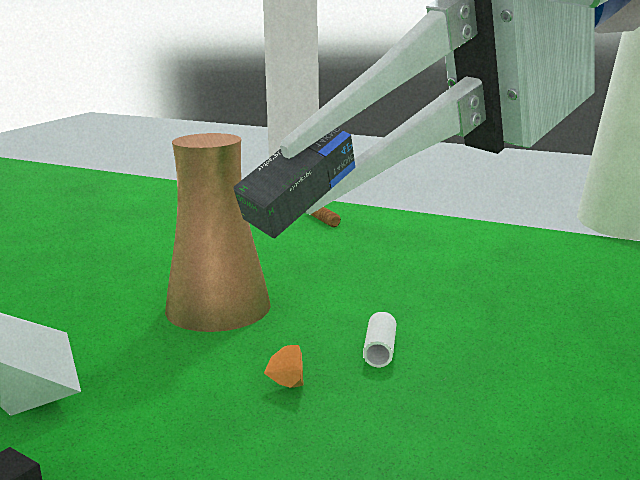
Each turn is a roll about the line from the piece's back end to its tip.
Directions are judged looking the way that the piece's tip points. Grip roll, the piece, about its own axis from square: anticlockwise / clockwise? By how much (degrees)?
anticlockwise, 13°
